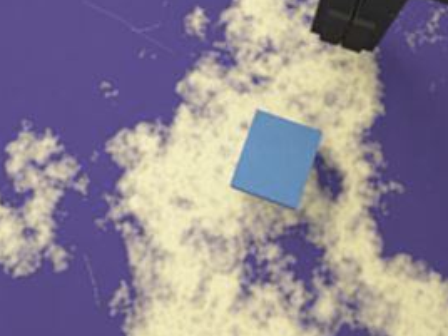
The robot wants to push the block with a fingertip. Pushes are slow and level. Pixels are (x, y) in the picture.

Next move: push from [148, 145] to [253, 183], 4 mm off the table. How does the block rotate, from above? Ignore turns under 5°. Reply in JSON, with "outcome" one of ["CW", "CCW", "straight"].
{"outcome": "CCW"}
